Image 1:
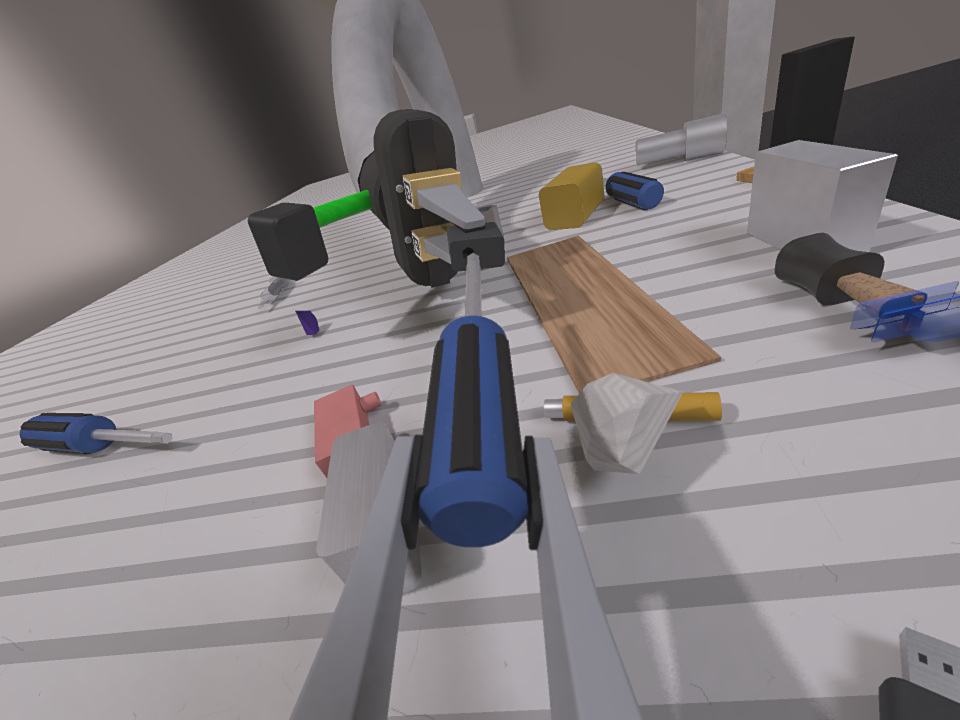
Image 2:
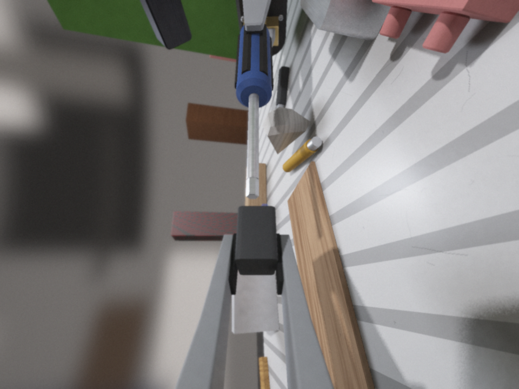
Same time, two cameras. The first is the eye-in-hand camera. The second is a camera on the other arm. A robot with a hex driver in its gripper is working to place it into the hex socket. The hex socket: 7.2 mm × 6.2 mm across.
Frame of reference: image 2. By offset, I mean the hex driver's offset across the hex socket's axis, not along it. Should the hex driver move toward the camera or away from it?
toward

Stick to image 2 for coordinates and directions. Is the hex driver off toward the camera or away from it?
away

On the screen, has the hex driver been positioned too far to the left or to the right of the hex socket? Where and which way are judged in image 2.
It has been positioned too far to the left.

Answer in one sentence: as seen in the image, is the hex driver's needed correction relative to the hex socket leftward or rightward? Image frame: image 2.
Its needed correction is rightward.

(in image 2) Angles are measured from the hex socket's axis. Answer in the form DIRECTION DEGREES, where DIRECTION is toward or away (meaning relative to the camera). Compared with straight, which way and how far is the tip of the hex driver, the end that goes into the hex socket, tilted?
away 7

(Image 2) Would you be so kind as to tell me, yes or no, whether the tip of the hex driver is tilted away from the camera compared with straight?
Yes

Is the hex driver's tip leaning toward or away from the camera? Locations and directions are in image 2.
It's leaning away from the camera.
